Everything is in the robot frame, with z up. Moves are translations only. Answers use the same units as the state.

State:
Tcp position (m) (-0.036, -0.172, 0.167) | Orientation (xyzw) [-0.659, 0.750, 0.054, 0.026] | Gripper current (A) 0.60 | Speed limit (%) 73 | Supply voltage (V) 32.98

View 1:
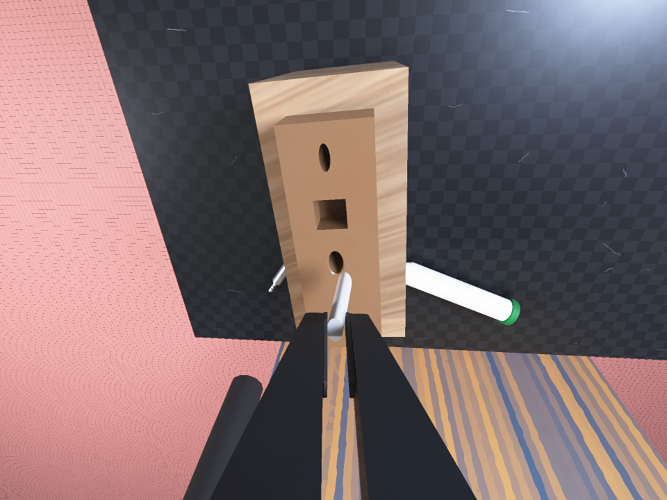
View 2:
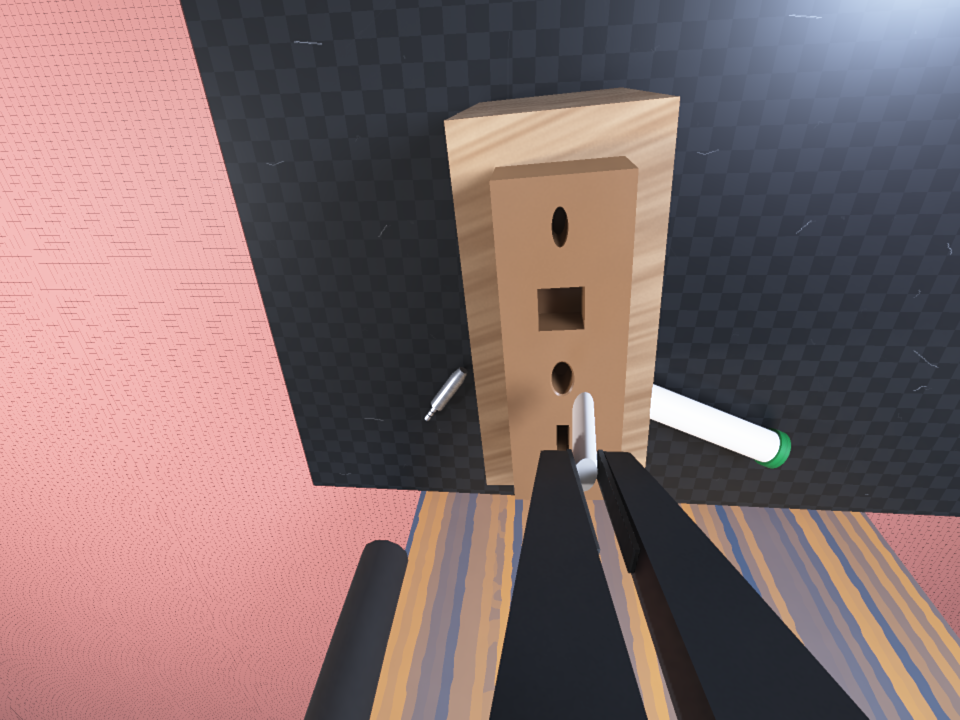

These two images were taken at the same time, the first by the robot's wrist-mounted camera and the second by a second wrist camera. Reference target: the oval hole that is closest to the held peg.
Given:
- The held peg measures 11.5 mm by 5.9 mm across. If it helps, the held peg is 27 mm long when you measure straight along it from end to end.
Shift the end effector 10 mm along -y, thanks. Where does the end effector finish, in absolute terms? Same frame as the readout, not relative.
(-0.036, -0.182, 0.167)

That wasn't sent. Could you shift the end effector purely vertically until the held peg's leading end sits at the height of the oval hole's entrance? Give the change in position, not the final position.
(0.000, 0.000, -0.016)
